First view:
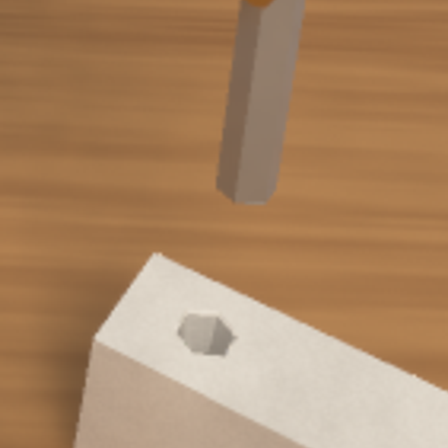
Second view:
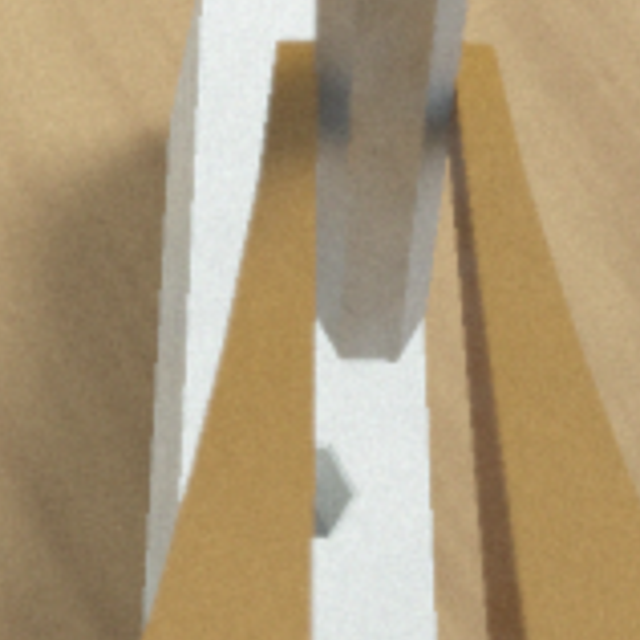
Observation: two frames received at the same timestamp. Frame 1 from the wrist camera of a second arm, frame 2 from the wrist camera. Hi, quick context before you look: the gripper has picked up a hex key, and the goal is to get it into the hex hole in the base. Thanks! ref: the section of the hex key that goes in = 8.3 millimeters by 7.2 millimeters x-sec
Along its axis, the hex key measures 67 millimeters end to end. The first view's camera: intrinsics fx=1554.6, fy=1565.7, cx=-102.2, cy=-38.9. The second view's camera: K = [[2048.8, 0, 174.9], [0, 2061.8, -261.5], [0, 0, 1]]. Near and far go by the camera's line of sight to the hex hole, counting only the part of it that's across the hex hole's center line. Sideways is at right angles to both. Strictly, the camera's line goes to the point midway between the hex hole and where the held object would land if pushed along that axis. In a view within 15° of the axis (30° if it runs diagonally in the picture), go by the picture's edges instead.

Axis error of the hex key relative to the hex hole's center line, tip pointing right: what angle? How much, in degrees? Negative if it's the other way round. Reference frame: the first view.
4
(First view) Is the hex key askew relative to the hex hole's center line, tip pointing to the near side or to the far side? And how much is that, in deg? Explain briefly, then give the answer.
Tip at (245, 191)
20 mm back along its center line: (263, 62)
If it were straight, that would be at (272, 80)
The difference has a component of 17.0 px to the far side
At about 4.72 px/mm, that's 17.0 / 4.72 = 3.6 mm
Its back end leans asin(3.6 / 20) = 10° that way, so its tip points to the near side
=> Near side, 10°
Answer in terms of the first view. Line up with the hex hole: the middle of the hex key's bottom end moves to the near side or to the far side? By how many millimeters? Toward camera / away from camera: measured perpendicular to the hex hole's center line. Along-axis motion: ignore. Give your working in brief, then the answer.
The first view: tip at (245, 191), hex hole at (206, 332)
The second view: tip at (368, 314), hex hole at (301, 488)
Let g be the gap along the axis, d the offset away from the first view's camera, and s the offset to the right in the first view
s ≈ 0.7 mm
In the first view it looks 19.7 mm out along the axis: 0.68 g + 0.74 d = 19.7
In the second view it looks 12.9 mm out along the axis: 0.41 g - 0.51 d + 0.75 s = 12.9
Solving: g = 29.5 mm, d = -0.5 mm
=> Far side, 0.5 mm
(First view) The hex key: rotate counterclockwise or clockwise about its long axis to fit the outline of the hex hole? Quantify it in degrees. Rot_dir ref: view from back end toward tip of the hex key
0°
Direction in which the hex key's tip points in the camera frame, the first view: [-0.03, 0.91, 0.42]
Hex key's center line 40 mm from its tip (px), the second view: (386, 59)
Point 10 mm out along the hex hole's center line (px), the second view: (321, 437)
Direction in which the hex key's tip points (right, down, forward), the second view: [0.05, 0.59, 0.81]
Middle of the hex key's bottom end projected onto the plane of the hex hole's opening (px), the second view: (303, 480)
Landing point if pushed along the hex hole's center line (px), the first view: (210, 335)
